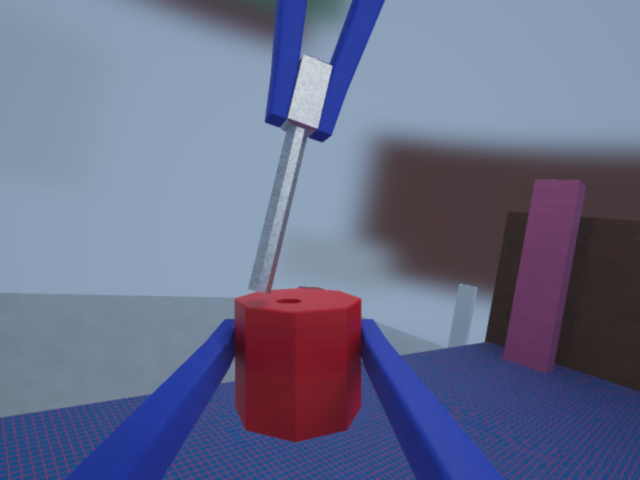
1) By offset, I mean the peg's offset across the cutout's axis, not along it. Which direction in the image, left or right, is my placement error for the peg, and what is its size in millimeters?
Left, 9.4 mm
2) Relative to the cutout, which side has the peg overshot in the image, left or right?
Left
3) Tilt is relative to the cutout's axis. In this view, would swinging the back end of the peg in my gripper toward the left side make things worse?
No
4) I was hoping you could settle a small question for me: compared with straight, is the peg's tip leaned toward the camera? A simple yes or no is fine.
Yes
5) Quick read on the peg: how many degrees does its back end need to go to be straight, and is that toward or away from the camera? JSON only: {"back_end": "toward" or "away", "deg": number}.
{"back_end": "toward", "deg": 6.4}
